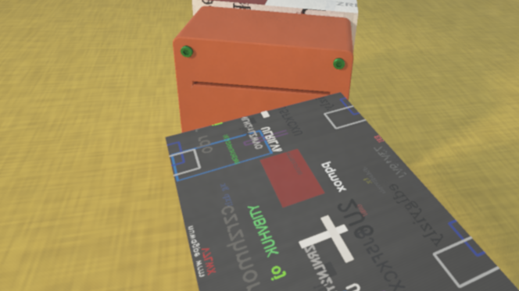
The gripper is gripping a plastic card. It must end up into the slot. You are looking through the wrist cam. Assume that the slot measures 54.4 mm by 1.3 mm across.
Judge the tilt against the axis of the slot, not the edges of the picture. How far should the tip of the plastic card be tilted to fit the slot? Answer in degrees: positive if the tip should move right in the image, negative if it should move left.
+25°

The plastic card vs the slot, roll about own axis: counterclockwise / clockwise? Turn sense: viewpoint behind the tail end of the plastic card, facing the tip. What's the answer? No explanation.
Counterclockwise

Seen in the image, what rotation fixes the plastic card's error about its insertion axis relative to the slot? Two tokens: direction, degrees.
clockwise 6

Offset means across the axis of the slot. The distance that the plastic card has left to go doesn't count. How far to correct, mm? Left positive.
1 mm

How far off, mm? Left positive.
-1 mm

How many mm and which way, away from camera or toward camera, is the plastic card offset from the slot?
16 mm toward the camera.

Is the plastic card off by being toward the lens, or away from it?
Toward the lens, 16 mm.
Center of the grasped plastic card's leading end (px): [259, 113]
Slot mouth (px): [262, 88]
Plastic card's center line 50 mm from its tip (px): [329, 238]
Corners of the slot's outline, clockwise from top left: [195, 82], [327, 92], [327, 95], [196, 85]
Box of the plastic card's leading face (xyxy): [170, 92, 336, 137]
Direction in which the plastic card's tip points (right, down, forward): [-0.43, -0.47, 0.77]
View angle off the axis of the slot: 31°
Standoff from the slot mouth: 0.041 m
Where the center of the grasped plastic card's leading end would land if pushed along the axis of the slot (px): [276, 55]
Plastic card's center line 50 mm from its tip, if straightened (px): [220, 250]
